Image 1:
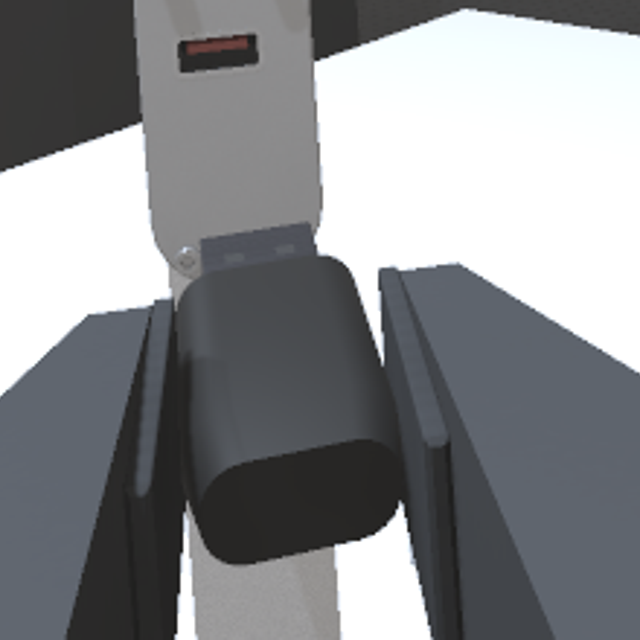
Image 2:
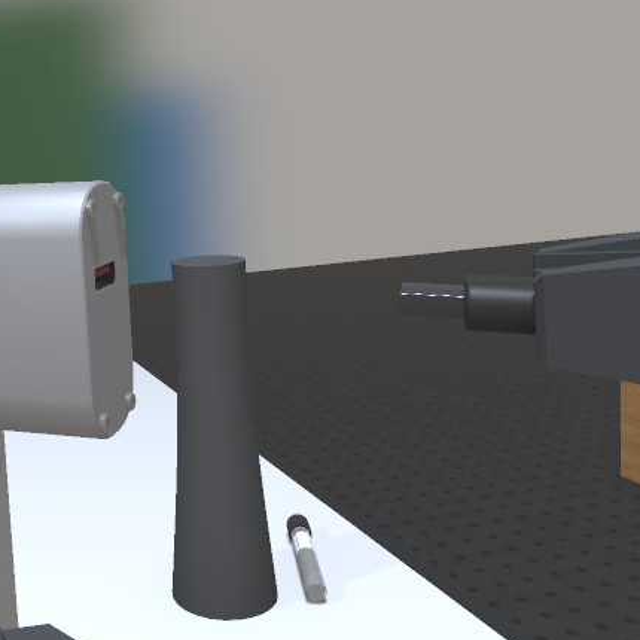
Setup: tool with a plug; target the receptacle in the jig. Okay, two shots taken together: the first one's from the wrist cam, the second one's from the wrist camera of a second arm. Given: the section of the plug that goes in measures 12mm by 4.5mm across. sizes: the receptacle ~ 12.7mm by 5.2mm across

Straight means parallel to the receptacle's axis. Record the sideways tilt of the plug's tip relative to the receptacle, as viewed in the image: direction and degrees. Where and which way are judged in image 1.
Left, 2°
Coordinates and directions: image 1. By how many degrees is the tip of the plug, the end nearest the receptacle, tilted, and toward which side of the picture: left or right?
2° to the left
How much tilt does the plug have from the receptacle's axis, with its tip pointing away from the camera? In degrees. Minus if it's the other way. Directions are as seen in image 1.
-3
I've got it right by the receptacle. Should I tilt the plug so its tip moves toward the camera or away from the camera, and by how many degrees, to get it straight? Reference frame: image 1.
Tip away from the camera, 3°
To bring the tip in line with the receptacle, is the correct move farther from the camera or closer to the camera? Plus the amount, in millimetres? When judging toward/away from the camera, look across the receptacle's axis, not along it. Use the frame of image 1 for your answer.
5 mm closer
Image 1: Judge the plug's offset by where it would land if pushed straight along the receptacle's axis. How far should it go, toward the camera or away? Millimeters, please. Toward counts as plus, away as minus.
+5 mm
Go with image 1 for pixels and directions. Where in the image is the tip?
(256, 248)
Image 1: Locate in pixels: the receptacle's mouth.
(218, 53)
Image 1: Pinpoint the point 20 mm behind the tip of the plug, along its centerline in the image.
(275, 350)
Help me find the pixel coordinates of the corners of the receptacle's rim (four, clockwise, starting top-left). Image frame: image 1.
(176, 41), (256, 32), (259, 64), (179, 73)
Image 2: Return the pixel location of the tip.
(400, 298)
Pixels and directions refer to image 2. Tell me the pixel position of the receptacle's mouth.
(105, 275)
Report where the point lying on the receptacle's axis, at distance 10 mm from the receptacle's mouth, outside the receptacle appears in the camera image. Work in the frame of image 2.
(146, 276)
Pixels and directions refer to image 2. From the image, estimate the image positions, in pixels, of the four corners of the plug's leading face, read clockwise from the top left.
(402, 282), (401, 303), (399, 315), (399, 292)
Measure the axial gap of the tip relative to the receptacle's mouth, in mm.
64
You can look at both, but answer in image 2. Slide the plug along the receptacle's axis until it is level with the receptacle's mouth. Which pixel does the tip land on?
(111, 293)
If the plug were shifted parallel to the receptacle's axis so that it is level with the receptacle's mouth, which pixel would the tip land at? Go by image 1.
(240, 79)
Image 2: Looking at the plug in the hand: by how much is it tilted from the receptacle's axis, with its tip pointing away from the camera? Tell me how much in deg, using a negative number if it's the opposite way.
-3
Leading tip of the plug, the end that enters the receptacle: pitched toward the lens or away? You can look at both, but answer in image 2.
Toward the lens
